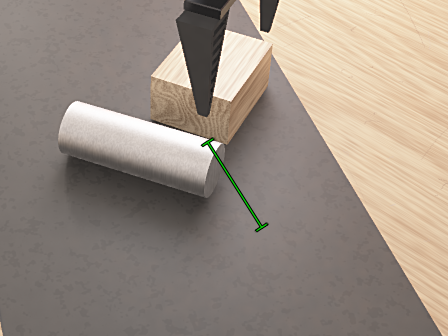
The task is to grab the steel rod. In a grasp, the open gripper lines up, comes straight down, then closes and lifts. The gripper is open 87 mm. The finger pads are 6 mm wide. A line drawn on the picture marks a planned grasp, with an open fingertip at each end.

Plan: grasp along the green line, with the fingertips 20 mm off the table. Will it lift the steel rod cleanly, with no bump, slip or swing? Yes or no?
No
